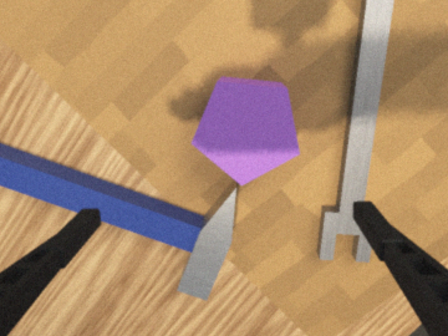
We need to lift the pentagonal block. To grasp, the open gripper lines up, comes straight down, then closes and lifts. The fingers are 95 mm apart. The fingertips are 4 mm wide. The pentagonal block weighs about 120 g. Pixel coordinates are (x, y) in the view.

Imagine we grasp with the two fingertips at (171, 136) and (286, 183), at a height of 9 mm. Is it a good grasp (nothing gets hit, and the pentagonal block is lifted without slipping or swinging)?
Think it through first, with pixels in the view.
Way in: clear.
The fingers overlap it by 29 mm from their tips.
They only catch its edge, so the first finger pushes it aside.
Answer: No
